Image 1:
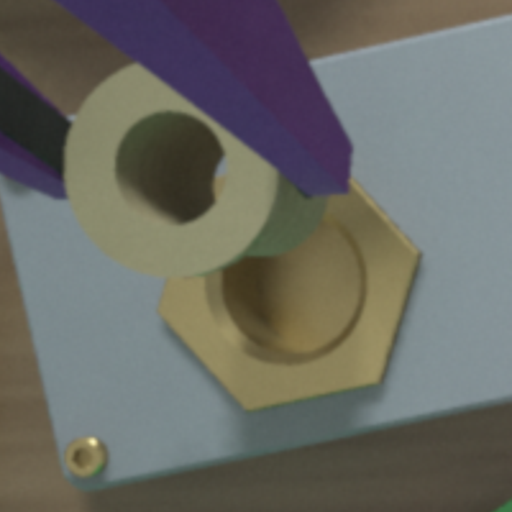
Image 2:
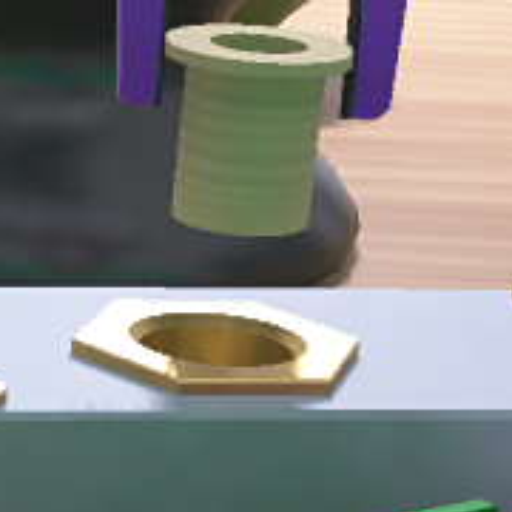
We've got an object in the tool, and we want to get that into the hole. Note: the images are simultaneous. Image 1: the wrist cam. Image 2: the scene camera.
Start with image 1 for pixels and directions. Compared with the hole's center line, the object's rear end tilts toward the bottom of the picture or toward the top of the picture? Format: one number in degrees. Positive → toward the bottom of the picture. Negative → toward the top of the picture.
0
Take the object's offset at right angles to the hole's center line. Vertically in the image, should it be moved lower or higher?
Lower
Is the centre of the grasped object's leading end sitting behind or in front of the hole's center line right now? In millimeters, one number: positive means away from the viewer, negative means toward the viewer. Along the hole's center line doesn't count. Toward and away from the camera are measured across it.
-1.0
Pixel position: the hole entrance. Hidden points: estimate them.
(285, 282)
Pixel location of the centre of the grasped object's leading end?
(261, 187)
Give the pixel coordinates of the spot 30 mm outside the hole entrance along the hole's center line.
(188, 280)
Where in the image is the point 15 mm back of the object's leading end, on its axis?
(210, 176)
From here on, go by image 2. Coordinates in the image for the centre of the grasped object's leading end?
(239, 218)
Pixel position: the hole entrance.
(217, 338)
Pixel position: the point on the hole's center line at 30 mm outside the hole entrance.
(241, 126)
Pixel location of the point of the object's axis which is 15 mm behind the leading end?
(251, 113)
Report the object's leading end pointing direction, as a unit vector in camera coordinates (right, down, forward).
[-0.05, 0.91, 0.42]
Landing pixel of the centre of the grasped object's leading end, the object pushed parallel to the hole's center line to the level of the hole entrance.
(228, 312)
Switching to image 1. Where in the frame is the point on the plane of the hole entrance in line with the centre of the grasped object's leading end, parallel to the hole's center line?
(301, 196)
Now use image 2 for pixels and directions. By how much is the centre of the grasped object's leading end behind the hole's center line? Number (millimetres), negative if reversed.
13.5
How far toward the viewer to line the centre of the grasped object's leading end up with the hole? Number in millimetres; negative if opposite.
13.5
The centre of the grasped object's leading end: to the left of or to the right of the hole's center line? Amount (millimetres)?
1.1 mm right
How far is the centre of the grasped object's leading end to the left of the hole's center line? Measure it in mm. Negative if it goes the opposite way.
-1.1
